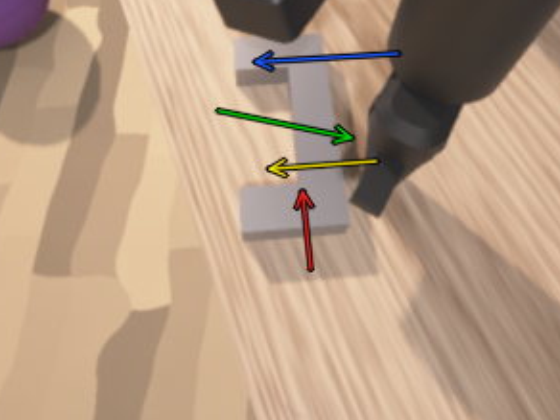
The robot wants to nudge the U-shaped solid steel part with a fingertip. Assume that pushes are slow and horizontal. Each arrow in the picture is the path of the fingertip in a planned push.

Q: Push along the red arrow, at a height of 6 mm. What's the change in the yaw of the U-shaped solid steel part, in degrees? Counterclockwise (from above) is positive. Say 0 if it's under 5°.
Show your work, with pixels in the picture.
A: The push goes from (310, 269) to (302, 192).
In the picture, it goes mostly up.
The center of mass is at (296, 128).
The push's line passes through the center of mass.
Pushing up, through the center of mass, slides it with almost no turn.
Answer: 0
